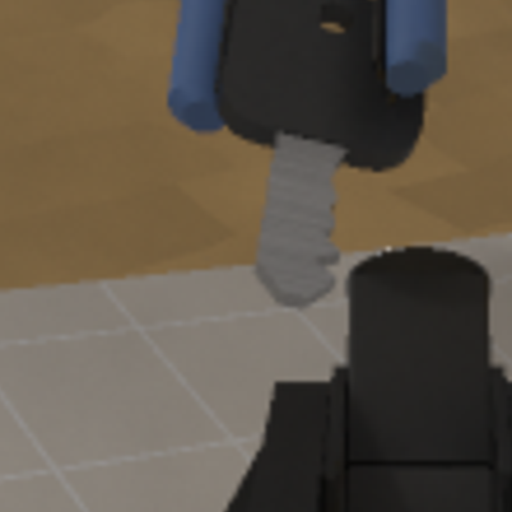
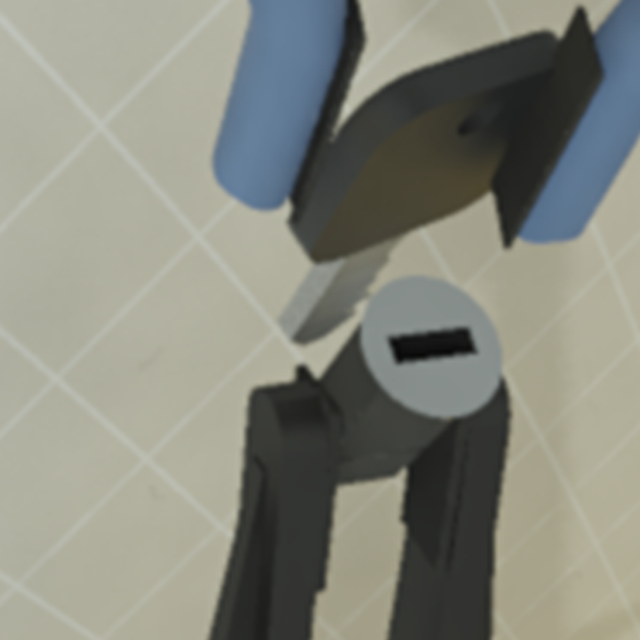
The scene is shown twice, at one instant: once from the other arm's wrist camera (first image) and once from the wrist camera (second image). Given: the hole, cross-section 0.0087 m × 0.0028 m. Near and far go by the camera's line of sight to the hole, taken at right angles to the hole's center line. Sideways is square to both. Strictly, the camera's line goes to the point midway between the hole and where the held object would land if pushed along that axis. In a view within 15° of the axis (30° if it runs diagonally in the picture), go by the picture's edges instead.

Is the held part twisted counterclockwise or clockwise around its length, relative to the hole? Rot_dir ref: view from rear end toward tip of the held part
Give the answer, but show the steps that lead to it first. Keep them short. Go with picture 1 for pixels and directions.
Across its tip, its midline runs from (280,298) to (305,303)
Matched to the hole, that would run from (280,300) to (305,302)
So it's rolled about 15° counterclockwise
Answer: counterclockwise
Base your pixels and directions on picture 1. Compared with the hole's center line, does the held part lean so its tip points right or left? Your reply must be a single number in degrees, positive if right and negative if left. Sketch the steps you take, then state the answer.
Tip at (292,301)
30 mm back along its center line: (326,67)
If it were straight, that would be at (304,56)
The difference has a component of 21.6 px right
At about 9.59 px/mm, that's 21.6 / 9.59 = 2.3 mm
Its rear end leans asin(2.3 / 30) = 4° that way, so its tip points left
Answer: -4
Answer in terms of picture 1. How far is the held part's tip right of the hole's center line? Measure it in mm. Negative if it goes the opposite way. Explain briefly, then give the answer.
Tip at (292,301), hole at (418,289)
Gap along the axis ≈ 0.3 mm
Pushed straight in, it lands at (292,303)
Its miss has a component of 125.8 px left
Scale that way ≈ 10.68 px/mm
Offset = 125.8 / 10.68 = 11.8 mm
Answer: -11.8
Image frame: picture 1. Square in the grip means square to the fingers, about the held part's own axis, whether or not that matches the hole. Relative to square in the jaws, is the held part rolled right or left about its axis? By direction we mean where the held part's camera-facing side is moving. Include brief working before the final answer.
Across its tip, its midline runs from (280,298) to (305,303)
Square in the fingers, that would run from (280,302) to (305,300)
So it's rolled about 30° right
Answer: right
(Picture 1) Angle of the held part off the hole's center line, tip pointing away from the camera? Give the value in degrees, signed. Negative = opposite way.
-3
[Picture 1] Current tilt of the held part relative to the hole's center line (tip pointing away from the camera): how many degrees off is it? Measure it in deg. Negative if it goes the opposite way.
-3
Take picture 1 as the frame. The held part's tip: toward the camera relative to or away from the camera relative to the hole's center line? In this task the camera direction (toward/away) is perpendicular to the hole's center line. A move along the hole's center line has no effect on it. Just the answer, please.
away
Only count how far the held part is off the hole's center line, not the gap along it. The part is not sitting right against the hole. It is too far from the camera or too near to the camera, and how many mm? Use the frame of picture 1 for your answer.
Too far from the camera, by 3.1 mm.
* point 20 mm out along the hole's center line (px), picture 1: (418,119)
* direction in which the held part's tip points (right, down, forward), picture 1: [-0.07, 0.69, -0.72]
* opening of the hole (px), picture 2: (432,345)
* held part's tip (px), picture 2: (307,332)
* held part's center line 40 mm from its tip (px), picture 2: (489,67)
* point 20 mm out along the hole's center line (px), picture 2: (516,247)
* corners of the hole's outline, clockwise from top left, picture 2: (386,336), (469,326), (478,354), (395,365)
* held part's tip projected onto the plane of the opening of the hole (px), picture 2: (306,333)
